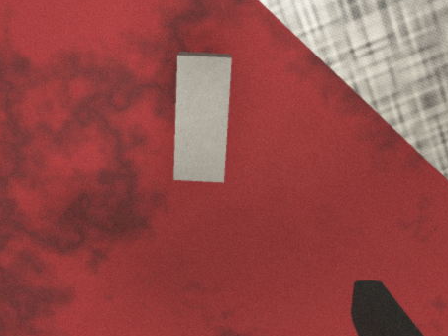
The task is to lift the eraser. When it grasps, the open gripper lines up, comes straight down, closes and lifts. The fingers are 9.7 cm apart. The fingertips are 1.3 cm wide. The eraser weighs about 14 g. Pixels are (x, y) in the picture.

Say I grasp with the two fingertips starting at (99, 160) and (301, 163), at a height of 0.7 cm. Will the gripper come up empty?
No
